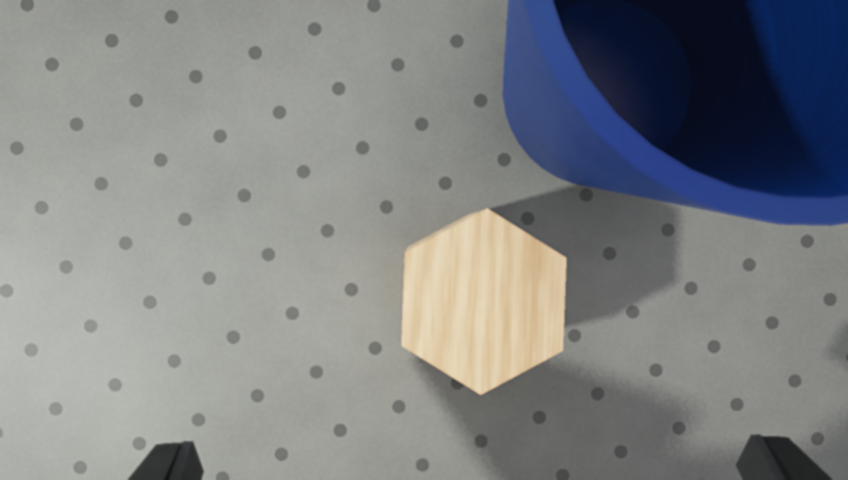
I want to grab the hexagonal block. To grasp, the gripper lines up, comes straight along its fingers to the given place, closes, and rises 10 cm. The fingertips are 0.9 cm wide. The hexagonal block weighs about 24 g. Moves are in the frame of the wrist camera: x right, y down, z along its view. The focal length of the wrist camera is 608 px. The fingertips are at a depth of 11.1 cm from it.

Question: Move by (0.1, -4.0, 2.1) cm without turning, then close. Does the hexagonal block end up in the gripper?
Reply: Yes.
